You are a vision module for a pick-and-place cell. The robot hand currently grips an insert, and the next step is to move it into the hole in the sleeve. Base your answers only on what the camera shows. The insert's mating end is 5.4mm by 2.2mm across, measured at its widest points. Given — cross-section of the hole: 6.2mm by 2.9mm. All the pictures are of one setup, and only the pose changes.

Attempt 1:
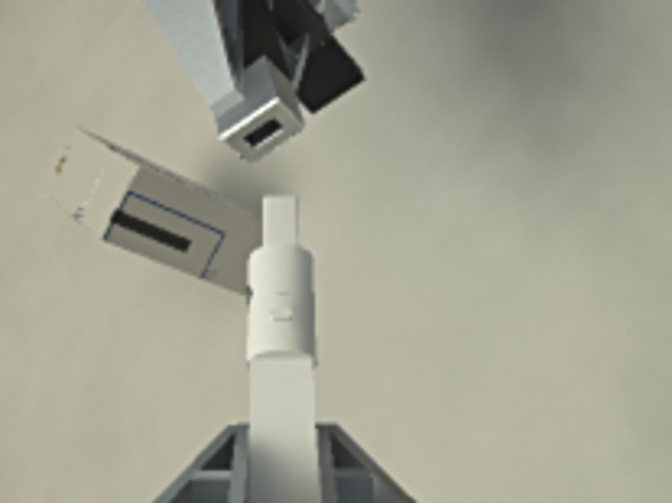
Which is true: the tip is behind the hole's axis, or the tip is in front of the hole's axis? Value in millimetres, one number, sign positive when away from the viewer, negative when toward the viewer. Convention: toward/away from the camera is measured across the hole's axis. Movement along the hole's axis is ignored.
3.3
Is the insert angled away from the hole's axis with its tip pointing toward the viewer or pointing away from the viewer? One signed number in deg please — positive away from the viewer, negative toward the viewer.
-4
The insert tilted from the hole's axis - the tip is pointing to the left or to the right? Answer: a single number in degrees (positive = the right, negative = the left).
10

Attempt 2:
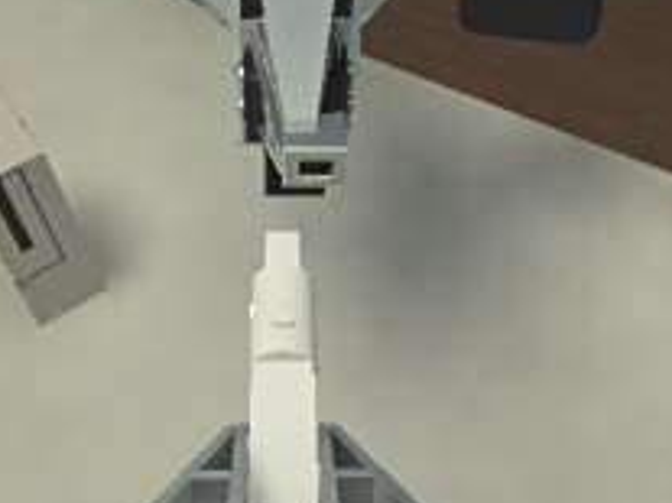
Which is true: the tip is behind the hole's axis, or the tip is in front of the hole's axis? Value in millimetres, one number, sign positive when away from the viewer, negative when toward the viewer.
-0.2
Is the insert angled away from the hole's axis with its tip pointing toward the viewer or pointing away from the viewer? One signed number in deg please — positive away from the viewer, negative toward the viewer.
0
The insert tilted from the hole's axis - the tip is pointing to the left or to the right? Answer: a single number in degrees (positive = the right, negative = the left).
0
